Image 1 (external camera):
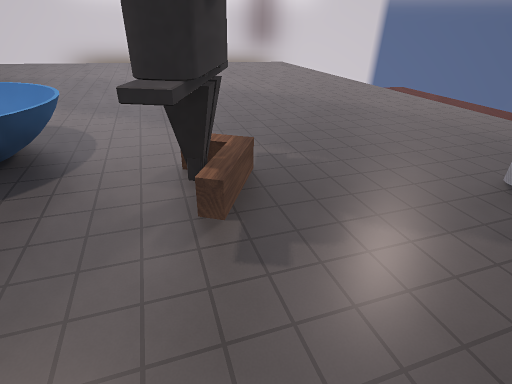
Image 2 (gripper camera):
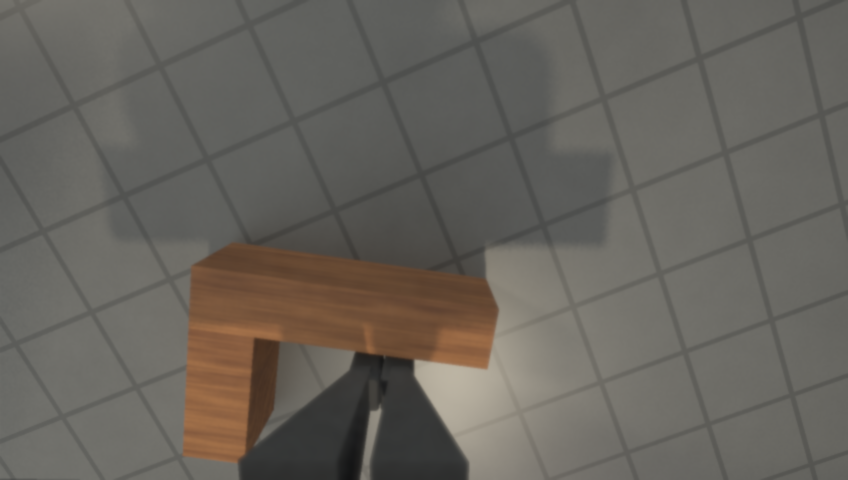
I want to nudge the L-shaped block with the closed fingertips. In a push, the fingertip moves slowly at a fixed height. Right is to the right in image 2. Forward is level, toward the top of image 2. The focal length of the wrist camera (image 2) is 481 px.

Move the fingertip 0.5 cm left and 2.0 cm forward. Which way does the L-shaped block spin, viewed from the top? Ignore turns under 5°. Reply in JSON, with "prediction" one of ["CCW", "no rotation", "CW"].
{"prediction": "CCW"}

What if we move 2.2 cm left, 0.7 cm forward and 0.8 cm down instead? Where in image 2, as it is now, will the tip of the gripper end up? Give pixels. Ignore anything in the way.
[309, 327]
